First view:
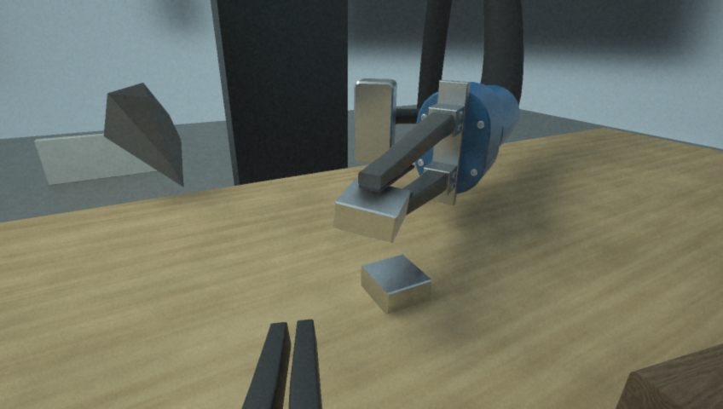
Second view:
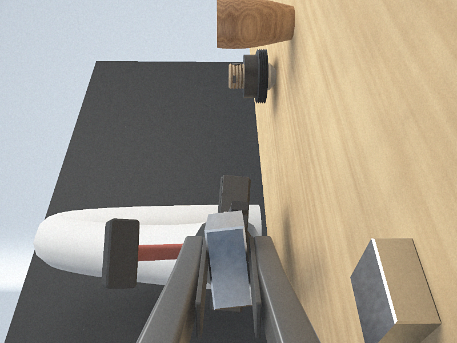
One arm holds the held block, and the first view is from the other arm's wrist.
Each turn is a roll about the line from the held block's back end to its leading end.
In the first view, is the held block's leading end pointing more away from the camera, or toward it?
toward

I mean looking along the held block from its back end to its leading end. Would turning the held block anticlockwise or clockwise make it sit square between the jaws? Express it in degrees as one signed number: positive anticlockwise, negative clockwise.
-6

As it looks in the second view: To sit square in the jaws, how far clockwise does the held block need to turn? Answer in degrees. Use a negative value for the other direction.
6

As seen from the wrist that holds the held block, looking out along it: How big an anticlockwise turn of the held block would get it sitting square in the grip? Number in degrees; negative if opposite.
-6
